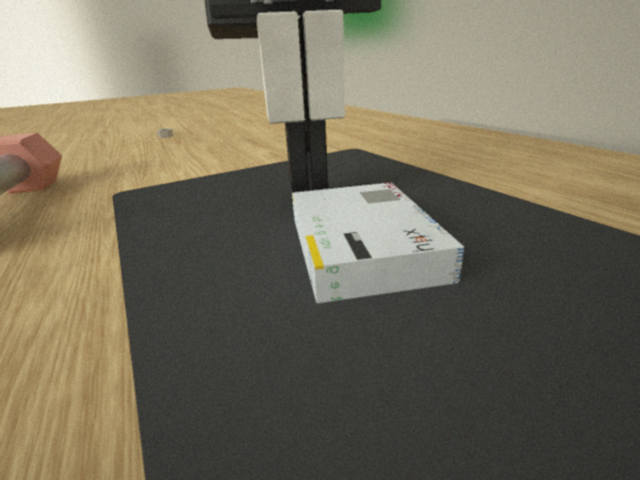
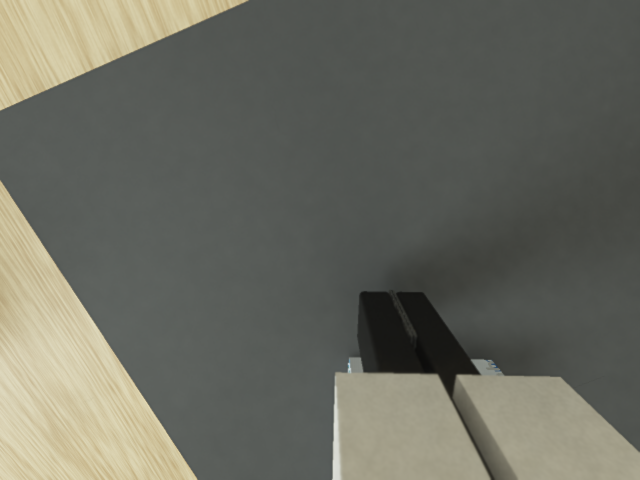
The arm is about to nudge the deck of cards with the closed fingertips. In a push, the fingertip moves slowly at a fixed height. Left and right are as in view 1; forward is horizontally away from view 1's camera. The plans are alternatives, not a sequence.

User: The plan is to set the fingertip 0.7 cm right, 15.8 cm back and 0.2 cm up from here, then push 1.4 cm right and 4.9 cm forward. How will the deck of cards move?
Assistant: It slides along with almost no turn.

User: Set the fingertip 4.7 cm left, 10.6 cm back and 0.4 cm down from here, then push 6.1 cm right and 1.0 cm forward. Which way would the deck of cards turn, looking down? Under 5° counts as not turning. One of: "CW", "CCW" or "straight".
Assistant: CCW

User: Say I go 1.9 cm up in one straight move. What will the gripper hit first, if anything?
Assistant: Nothing

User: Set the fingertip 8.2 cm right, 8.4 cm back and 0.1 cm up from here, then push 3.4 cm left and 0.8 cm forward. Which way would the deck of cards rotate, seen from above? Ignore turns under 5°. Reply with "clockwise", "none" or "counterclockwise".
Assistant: none

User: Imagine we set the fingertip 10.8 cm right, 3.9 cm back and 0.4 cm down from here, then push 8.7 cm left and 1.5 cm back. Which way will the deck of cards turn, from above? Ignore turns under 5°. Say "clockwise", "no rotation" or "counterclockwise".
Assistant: counterclockwise

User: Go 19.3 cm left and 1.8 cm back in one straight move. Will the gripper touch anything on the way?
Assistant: No

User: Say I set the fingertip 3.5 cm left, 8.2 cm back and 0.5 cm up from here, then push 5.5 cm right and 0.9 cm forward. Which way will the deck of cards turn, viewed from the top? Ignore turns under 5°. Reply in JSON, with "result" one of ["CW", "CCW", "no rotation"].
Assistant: {"result": "no rotation"}

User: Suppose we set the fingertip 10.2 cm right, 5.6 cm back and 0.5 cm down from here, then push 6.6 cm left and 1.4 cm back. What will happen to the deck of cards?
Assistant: It slides along with almost no turn.

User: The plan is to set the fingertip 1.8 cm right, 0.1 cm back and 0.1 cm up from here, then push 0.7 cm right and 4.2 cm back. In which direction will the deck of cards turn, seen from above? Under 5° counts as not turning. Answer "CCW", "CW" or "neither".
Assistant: neither

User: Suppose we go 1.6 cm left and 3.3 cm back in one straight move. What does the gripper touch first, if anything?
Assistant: The deck of cards

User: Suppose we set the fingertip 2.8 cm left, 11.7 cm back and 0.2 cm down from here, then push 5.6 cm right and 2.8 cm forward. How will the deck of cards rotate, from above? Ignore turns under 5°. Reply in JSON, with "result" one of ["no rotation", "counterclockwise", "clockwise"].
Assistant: {"result": "counterclockwise"}

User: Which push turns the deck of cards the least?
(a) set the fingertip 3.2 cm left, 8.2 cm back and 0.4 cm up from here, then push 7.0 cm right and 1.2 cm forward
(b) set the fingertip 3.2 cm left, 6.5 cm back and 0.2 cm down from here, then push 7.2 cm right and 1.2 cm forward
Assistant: (a)
